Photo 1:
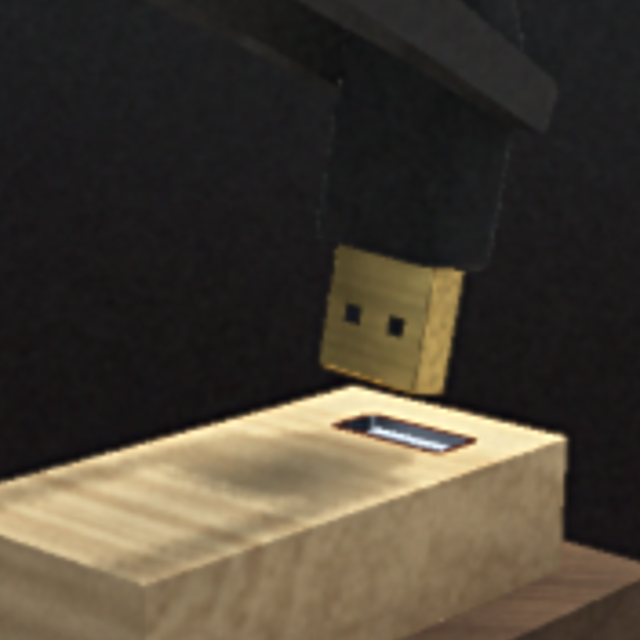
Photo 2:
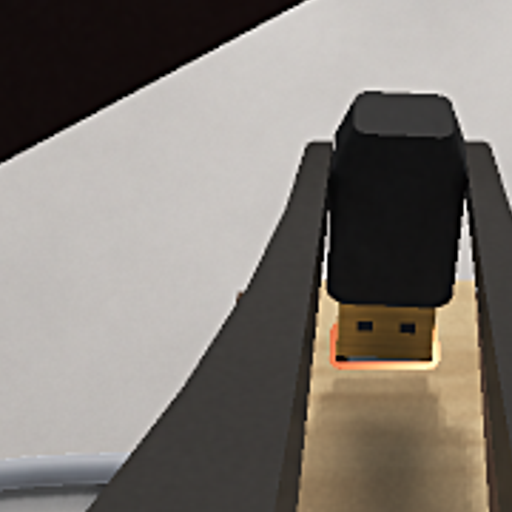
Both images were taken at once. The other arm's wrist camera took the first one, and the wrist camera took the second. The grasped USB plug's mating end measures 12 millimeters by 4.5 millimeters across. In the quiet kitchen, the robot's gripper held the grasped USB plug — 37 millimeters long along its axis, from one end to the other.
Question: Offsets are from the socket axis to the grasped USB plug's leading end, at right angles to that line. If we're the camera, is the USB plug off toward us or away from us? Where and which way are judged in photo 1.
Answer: toward us
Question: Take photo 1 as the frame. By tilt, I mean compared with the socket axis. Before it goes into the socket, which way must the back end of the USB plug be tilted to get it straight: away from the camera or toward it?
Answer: The back end must be tilted 4° toward the camera.
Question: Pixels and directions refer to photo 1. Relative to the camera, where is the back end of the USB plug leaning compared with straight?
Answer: Away from the camera
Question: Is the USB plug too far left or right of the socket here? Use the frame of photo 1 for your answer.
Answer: left
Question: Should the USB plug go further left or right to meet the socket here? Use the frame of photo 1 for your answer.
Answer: right
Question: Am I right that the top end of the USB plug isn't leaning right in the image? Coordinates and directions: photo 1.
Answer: No
